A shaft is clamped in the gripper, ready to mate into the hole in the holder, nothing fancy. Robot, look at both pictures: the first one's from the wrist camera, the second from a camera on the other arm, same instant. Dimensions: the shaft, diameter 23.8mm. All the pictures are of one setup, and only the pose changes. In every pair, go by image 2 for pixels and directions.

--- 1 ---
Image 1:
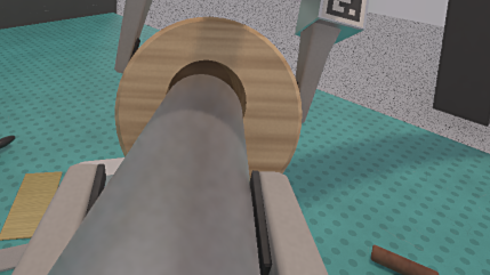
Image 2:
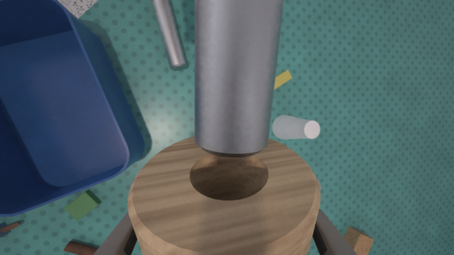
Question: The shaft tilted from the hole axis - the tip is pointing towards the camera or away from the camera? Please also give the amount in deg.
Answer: towards, 9 degrees

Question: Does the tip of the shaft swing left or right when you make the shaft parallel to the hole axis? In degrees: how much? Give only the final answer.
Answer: right, 5 degrees

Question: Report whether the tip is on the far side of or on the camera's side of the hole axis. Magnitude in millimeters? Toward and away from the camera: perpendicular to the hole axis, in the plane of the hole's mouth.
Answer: far side, 2.7 mm
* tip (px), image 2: (230, 145)
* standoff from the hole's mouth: 8.0 mm

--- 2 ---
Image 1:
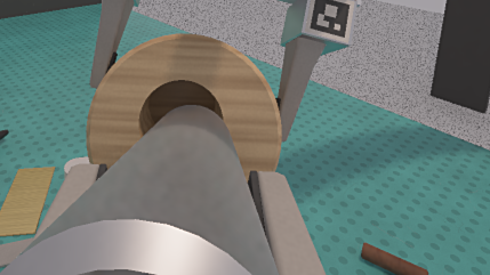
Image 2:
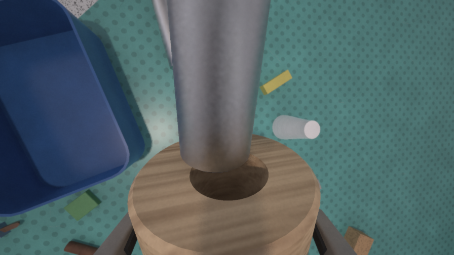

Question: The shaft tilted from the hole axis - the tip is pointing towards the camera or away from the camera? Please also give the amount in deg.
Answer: away, 4 degrees

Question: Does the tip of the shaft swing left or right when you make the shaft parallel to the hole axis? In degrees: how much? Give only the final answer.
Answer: right, 5 degrees

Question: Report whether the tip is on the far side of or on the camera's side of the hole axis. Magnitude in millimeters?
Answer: far side, 4.9 mm
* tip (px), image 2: (215, 153)
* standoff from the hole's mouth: 3.9 mm

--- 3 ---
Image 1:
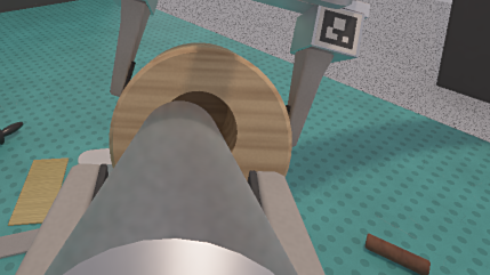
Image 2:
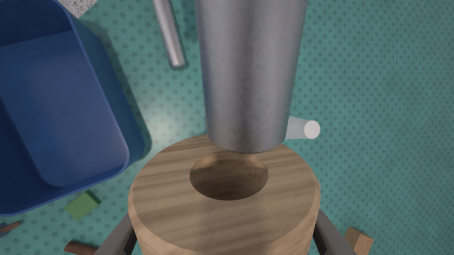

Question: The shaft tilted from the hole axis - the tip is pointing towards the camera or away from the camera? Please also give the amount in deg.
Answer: away, 6 degrees

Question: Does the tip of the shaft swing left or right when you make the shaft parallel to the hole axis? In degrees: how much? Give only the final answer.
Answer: right, 1 degree

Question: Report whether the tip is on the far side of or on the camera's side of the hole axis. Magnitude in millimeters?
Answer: far side, 1.4 mm
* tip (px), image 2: (245, 134)
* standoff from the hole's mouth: 12.5 mm

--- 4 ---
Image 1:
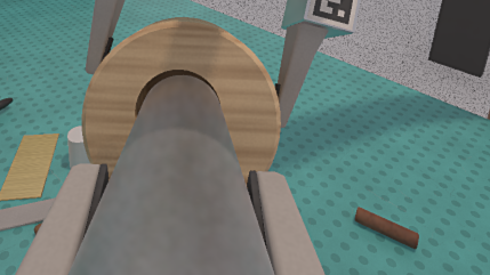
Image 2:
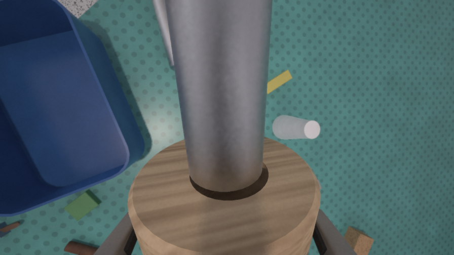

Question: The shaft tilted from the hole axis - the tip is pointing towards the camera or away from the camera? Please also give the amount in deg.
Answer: 0 degrees

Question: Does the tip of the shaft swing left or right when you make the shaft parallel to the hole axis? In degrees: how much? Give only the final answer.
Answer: 0 degrees

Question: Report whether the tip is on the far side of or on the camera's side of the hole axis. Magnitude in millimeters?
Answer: camera's side, 0.1 mm
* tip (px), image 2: (225, 170)
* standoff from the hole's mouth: 0.2 mm
